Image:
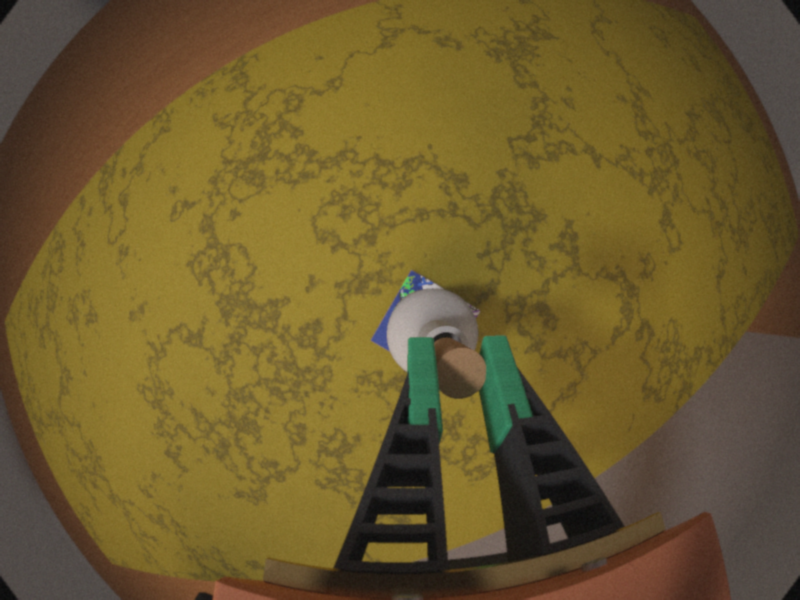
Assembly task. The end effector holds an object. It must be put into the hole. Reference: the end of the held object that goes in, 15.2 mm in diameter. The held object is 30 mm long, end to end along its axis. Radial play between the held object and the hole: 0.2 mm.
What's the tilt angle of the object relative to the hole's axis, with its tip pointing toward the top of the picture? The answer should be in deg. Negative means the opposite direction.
0
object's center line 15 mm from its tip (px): (452, 362)
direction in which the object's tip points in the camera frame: [0.00, -0.02, 1.00]
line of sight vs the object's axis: 14°
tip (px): (446, 354)
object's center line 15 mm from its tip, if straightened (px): (452, 362)
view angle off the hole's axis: 14°
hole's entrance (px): (445, 350)
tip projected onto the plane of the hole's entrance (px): (443, 350)
